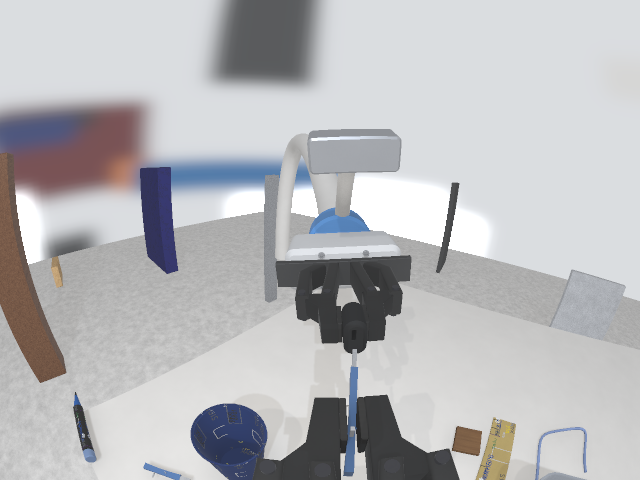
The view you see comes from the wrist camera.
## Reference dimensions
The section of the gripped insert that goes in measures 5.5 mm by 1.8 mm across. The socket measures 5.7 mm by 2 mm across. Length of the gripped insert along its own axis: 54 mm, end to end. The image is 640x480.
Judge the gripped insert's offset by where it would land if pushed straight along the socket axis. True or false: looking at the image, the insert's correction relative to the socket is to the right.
True
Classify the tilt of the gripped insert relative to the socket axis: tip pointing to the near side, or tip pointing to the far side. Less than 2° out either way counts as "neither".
Near side
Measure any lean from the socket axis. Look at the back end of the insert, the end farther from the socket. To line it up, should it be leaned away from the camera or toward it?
Toward it
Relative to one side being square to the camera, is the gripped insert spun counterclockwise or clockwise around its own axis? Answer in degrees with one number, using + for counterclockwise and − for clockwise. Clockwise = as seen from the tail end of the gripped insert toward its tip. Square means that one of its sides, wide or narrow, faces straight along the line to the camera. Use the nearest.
-3
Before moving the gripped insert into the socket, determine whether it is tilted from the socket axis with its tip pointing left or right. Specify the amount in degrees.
7° right
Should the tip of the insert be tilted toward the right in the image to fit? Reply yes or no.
no
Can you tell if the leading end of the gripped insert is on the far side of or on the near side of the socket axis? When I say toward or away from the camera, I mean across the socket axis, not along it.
Far side
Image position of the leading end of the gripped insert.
[354, 352]
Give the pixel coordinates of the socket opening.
[354, 335]
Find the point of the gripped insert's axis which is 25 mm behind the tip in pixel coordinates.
[352, 402]
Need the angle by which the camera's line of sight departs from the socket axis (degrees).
39
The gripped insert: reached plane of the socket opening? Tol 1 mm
No
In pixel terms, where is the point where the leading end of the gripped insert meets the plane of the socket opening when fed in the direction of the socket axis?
[352, 340]
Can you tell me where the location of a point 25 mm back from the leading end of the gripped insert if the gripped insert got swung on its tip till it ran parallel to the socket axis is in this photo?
[360, 396]
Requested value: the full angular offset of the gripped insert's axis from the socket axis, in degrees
11
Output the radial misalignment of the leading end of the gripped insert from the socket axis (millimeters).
3.2
